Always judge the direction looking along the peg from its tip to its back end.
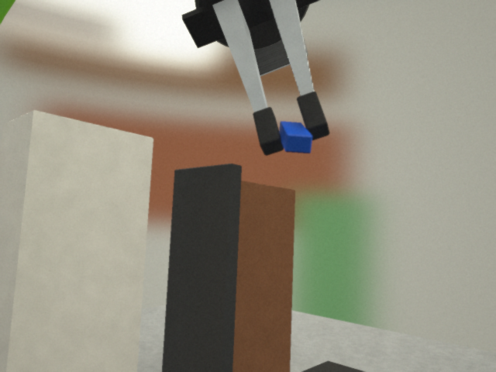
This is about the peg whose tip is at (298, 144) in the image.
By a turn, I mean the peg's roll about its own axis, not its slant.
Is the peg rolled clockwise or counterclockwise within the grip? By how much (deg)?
clockwise, 24°
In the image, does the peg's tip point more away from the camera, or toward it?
toward
